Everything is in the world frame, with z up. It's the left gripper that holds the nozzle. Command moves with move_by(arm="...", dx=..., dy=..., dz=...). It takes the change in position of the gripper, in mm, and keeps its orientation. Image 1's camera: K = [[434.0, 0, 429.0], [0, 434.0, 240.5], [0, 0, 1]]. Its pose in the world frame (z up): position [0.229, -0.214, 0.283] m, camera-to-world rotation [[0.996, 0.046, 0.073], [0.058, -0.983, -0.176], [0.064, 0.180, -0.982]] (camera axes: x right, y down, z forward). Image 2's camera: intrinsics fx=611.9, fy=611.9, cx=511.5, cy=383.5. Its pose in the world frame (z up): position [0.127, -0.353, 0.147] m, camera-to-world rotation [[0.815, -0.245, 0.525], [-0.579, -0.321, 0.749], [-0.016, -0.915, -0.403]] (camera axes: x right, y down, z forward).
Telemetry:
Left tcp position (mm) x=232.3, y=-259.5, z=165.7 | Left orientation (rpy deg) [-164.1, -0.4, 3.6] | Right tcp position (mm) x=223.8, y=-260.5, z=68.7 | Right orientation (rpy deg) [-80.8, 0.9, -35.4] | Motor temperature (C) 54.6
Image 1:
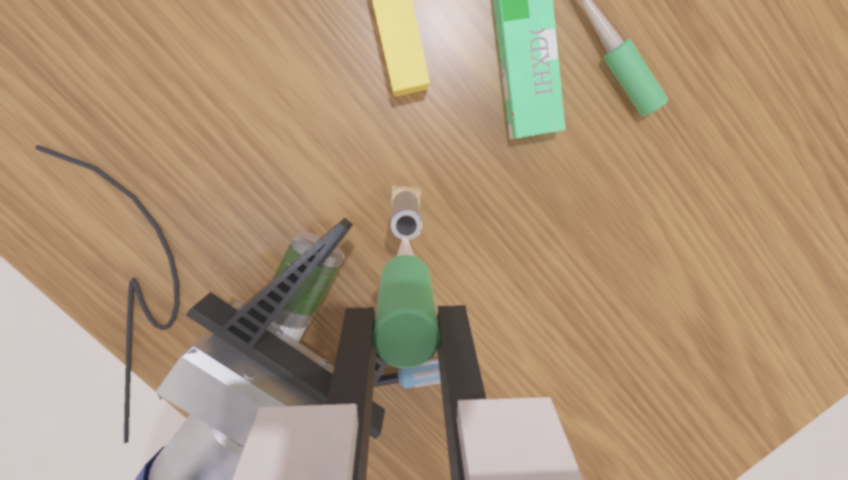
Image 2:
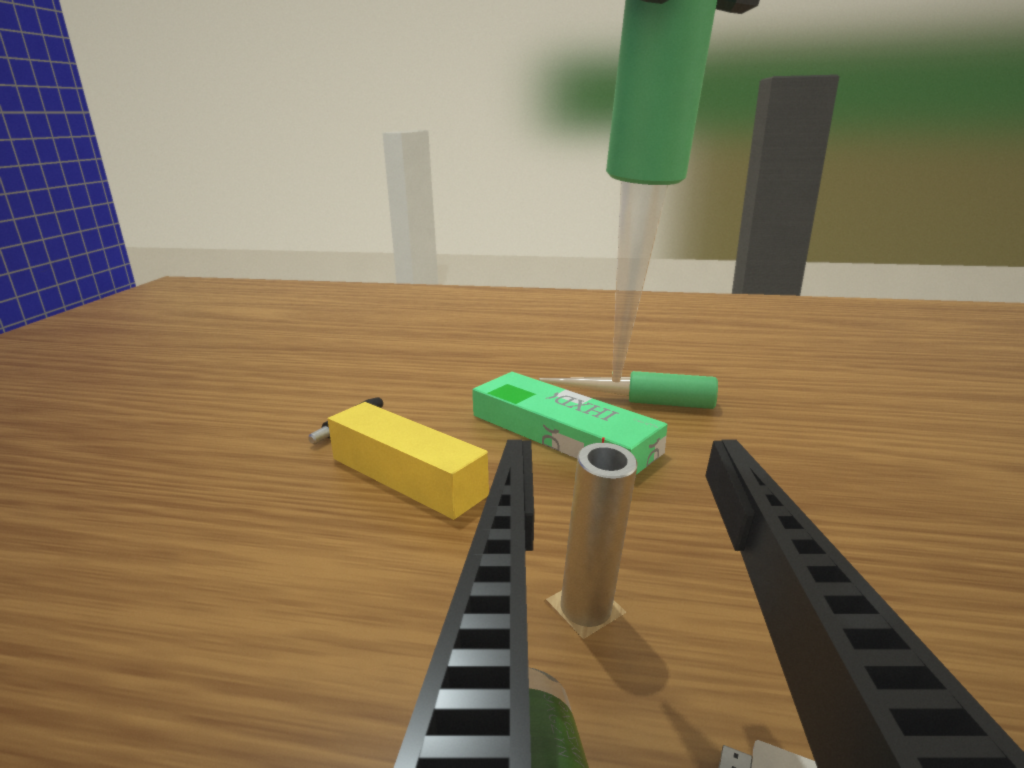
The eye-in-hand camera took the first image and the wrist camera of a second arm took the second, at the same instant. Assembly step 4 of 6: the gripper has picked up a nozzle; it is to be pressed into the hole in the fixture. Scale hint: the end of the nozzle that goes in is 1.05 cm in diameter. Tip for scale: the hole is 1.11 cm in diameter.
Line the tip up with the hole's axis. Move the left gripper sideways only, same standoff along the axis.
move_by(arm="left", dx=0.8, dy=-0.3, dz=0.0)
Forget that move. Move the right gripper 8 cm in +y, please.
move_by(arm="right", dx=0.0, dy=80.0, dz=0.0)
